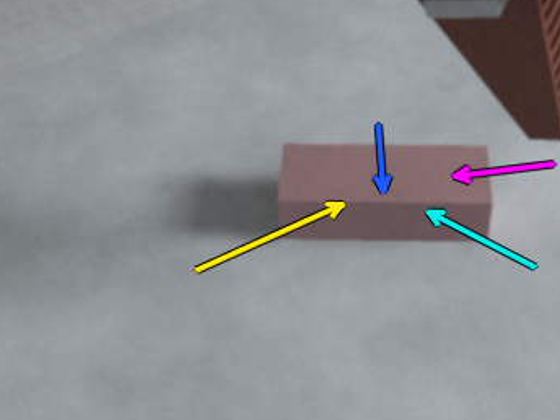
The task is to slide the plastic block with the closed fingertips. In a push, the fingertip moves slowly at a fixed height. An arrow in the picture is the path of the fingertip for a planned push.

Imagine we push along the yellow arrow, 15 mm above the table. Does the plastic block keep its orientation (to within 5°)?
No.
